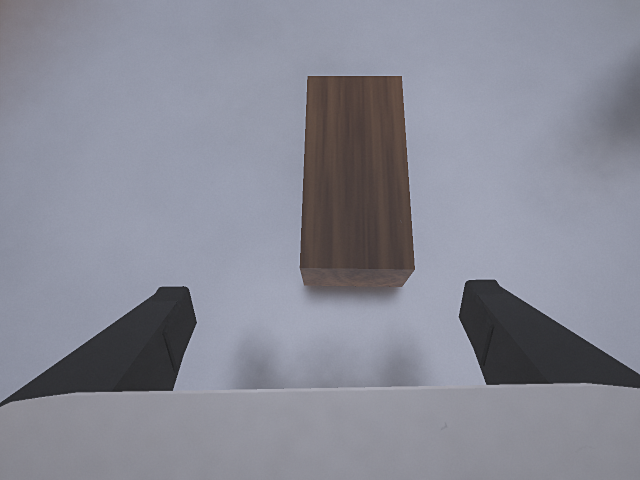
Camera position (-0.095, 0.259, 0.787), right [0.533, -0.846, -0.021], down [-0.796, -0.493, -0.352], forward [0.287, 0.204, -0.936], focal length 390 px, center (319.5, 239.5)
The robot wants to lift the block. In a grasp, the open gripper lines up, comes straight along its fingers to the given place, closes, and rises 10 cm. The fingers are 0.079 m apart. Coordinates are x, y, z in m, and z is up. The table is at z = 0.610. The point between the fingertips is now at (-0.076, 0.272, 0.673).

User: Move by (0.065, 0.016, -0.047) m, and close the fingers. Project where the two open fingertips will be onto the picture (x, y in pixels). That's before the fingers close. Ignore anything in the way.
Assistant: (286, 189) and (456, 184)

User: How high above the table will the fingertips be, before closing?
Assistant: 0.016 m

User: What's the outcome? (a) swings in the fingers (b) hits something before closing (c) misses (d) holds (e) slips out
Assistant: d

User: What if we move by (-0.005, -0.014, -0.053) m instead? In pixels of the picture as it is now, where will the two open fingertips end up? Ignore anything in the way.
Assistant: (254, 358) and (446, 354)

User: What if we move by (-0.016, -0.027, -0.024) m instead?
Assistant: (251, 405) and (493, 401)

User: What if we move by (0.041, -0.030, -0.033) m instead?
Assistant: (346, 272) and (550, 267)

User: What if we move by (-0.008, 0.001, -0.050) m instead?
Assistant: (218, 345) and (411, 341)
